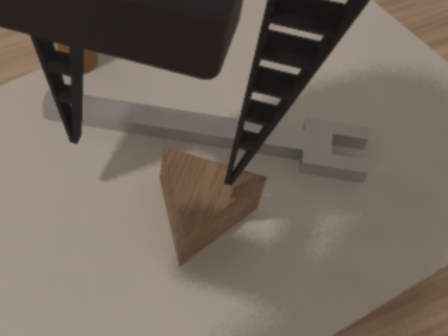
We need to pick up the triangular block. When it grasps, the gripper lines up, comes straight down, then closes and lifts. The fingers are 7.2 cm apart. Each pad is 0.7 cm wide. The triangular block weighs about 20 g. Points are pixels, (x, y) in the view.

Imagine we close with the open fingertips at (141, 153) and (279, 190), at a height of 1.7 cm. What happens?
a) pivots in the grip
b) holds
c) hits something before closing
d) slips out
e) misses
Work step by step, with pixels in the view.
Way in: clear.
The fingers overlap it by 0.9 cm from their tips.
Width at the pads: 5.2 cm
Once gripped, the pads press on it head-on.
Weight: about 20 g
Center of mass: (201, 201), 1.6 cm horizontally from the middle of where it's gripped
The pads can hold that.
Answer: b
